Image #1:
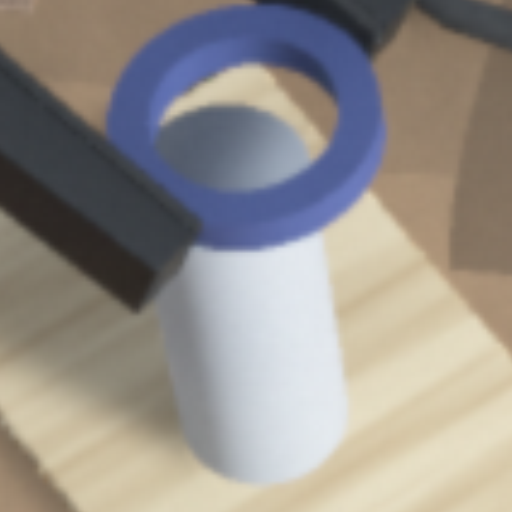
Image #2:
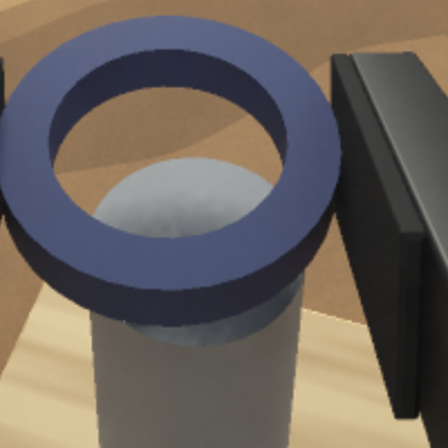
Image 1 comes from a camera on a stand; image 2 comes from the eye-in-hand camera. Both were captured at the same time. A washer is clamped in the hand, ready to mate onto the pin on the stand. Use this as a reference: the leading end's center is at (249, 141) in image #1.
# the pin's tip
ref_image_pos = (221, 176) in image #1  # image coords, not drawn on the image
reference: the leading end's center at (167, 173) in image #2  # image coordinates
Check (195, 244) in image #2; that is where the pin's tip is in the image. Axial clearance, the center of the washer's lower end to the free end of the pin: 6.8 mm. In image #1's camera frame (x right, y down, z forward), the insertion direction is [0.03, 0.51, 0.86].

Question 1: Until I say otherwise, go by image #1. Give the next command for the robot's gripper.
Shift the washer 4.1 mm to the left. Then guide it straight on.

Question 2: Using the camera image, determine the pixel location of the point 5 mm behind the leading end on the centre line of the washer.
(244, 116)

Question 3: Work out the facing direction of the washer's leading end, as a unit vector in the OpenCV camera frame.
[0.06, 0.52, 0.85]

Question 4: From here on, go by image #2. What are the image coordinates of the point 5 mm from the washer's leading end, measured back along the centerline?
(167, 139)

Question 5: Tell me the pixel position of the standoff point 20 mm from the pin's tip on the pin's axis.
(197, 101)

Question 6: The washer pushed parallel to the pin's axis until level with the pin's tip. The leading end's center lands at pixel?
(168, 218)

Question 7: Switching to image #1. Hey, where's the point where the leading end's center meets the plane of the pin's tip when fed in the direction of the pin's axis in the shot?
(255, 173)
